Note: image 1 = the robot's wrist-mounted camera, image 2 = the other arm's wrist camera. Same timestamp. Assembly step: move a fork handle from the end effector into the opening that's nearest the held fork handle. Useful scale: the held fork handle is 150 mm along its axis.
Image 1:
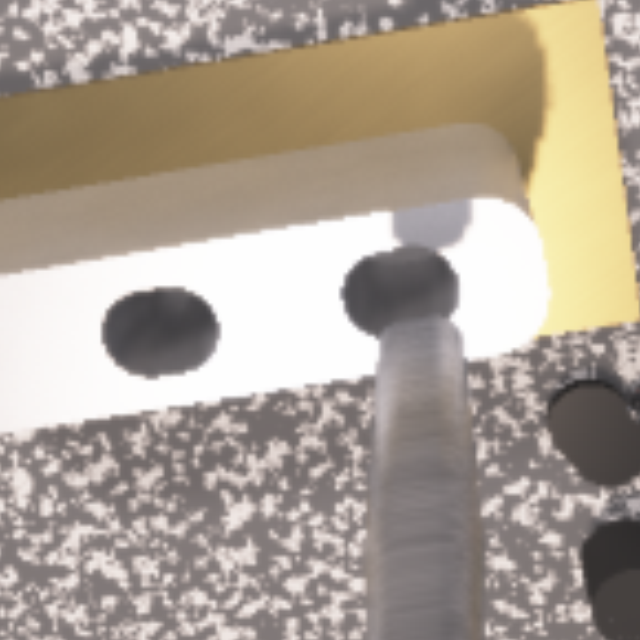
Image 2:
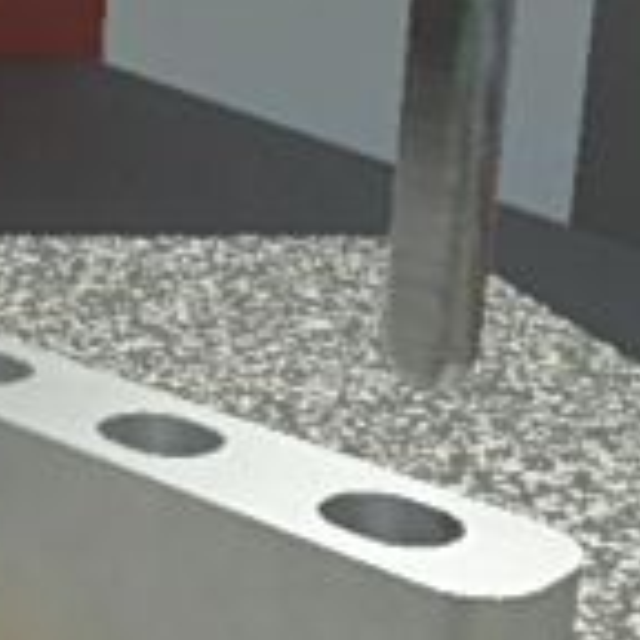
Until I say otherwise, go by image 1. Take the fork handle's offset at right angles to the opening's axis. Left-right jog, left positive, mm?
3 mm

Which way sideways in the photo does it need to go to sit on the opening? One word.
left

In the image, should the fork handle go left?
Yes
